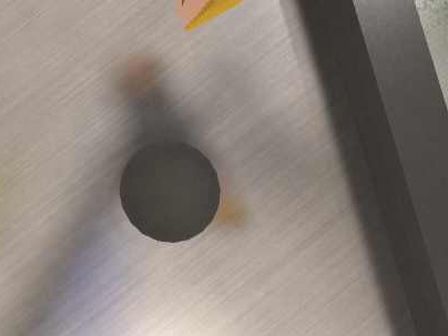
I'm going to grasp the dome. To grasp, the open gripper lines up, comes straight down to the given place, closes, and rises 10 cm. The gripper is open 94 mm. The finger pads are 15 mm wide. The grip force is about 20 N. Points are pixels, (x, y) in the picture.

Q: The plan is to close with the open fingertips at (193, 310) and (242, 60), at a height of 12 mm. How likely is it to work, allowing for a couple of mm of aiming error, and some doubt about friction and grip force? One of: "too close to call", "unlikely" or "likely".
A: unlikely
